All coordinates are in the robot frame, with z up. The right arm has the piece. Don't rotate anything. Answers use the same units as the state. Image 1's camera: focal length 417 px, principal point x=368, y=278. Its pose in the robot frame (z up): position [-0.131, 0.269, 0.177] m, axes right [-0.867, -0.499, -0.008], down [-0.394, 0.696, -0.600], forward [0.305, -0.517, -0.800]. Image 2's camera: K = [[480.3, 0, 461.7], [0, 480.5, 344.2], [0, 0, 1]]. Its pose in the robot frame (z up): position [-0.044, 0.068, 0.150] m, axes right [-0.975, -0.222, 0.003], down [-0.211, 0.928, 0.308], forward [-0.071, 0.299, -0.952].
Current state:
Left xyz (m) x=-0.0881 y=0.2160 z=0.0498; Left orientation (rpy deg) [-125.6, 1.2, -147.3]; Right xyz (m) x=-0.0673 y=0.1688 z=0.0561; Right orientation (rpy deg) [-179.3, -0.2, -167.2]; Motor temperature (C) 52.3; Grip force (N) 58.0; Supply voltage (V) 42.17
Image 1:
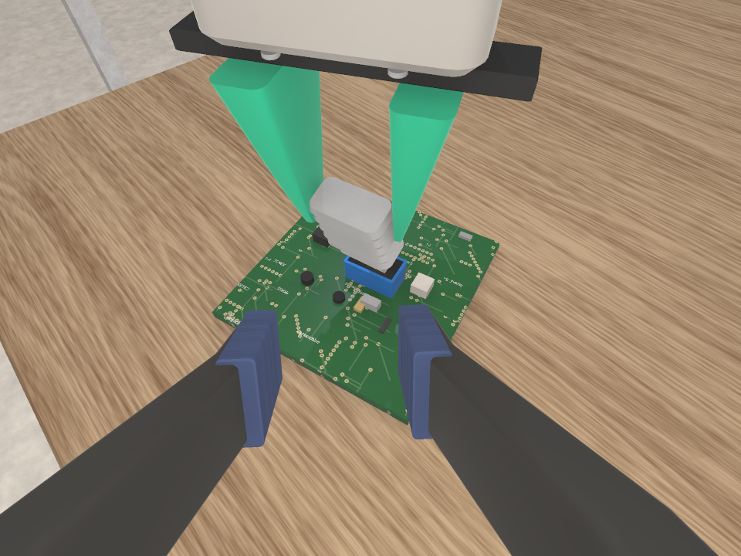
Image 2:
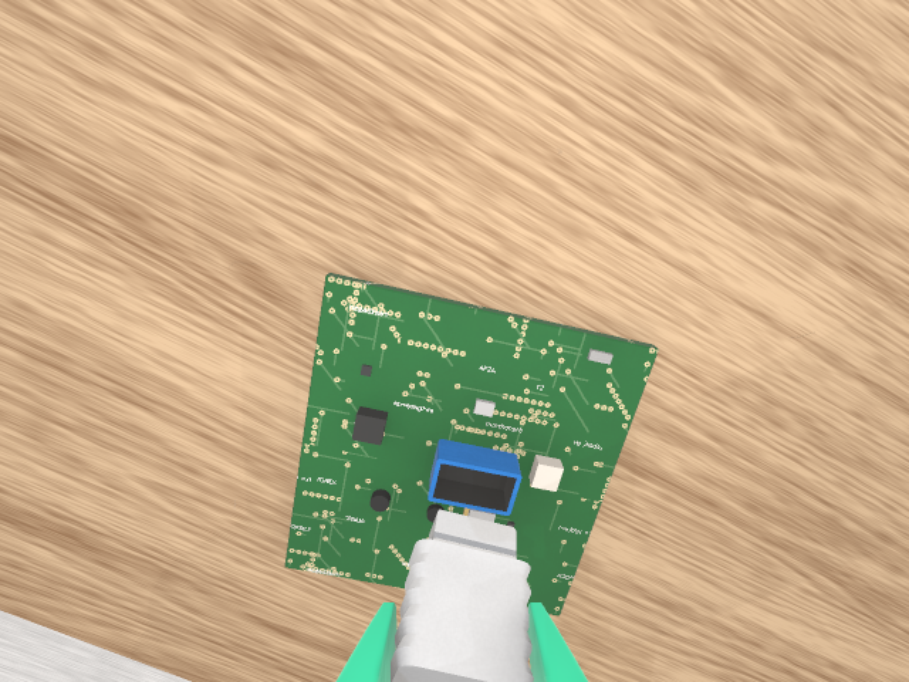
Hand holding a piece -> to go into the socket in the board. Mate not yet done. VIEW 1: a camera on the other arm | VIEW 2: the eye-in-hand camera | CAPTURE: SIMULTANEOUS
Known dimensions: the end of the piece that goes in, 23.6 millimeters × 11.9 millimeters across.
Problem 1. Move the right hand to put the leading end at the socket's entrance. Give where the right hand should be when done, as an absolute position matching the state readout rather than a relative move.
x=-0.0670 y=0.1628 z=0.0438
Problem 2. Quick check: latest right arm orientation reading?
[-179.3, -0.2, -167.2]
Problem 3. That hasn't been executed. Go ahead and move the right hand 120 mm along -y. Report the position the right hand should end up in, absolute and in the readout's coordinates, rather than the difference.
x=-0.0673 y=0.0488 z=0.0561
